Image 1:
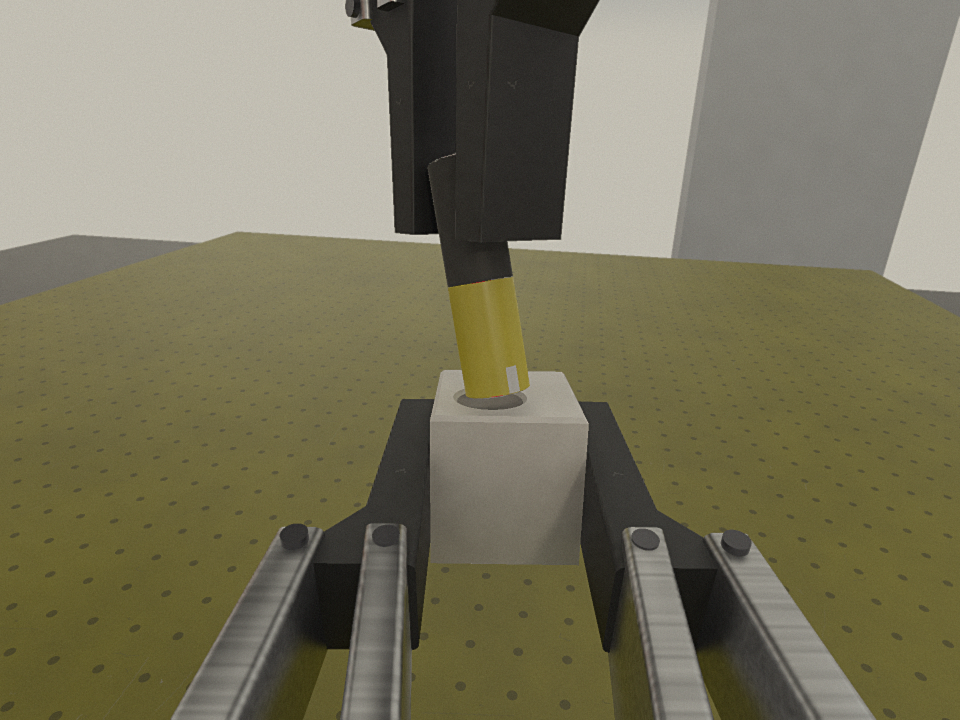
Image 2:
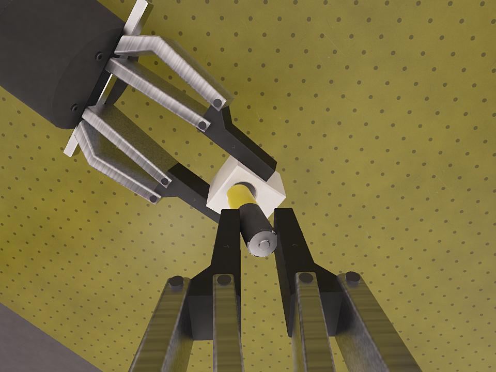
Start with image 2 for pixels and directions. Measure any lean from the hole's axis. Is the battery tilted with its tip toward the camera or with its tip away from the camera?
It's tilted 3° with its tip away from the camera.

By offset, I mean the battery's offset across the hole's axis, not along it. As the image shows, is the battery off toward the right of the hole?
No

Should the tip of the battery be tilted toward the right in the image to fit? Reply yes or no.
yes

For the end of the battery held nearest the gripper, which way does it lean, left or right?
right
